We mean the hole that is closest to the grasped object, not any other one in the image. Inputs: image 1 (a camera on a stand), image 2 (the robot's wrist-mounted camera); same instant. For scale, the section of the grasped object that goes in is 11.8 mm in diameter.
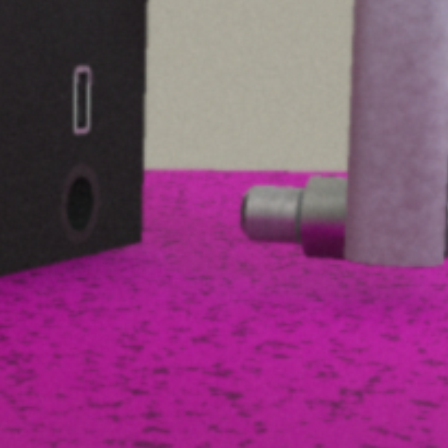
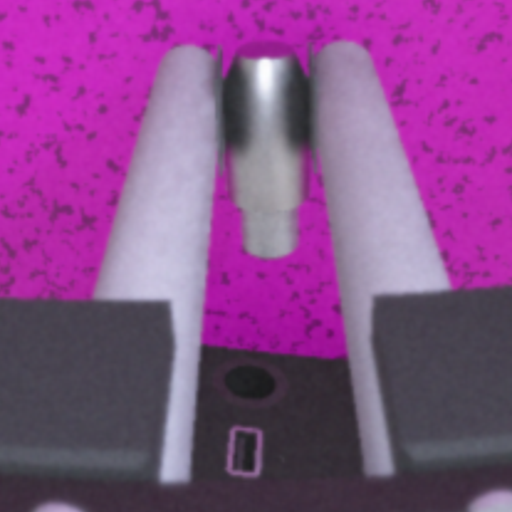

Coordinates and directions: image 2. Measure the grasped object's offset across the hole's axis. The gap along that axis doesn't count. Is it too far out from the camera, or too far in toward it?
Too far in toward the camera, 0.9 mm.

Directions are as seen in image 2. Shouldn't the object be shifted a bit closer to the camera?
No

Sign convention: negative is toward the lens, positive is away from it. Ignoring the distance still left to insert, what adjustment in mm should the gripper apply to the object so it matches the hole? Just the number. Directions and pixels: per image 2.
0.9

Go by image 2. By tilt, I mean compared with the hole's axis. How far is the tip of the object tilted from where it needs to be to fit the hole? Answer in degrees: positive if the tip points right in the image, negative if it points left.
+8.3°

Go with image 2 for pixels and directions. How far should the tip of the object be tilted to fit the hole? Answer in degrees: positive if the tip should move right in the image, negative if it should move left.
-8.3°

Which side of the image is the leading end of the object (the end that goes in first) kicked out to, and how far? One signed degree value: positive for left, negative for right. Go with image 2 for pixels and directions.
-8.3°
